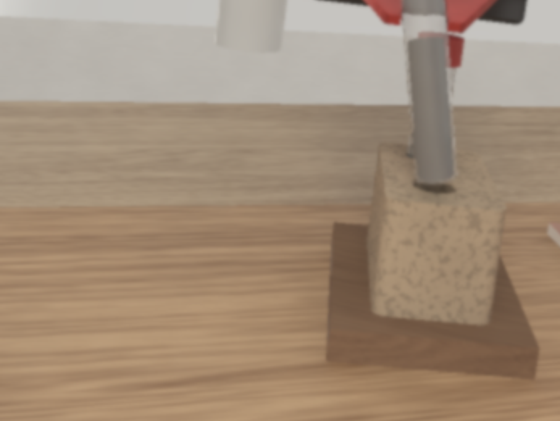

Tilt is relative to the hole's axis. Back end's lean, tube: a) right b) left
b
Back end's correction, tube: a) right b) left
a
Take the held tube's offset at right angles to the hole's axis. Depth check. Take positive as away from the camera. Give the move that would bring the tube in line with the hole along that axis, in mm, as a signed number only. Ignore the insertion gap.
+10.8
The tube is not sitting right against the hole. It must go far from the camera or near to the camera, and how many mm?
Far from the camera, by 10.8 mm.
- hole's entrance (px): [434, 186]
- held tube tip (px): [436, 179]
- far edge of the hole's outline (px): [435, 180]
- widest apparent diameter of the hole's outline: 43 px
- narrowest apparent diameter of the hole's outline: 12 px
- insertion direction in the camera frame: [-0.13, 0.98, 0.14]
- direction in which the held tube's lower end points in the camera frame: [0.08, 0.99, 0.15]
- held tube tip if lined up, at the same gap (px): [436, 170]
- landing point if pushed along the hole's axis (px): [433, 195]
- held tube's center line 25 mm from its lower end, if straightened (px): [445, 107]
